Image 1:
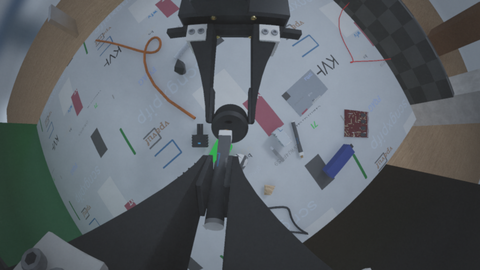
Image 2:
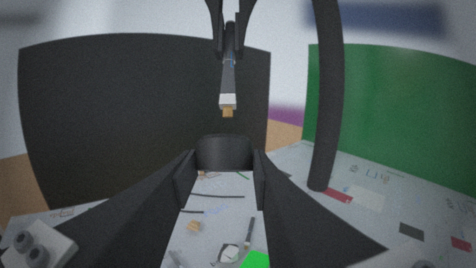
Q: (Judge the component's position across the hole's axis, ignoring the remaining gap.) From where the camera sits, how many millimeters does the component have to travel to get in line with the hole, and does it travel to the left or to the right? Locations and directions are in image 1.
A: 1 mm, to the right
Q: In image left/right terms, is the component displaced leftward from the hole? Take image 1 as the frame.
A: Yes
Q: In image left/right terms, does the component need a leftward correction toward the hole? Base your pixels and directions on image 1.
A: No
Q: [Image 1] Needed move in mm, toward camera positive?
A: 1 mm
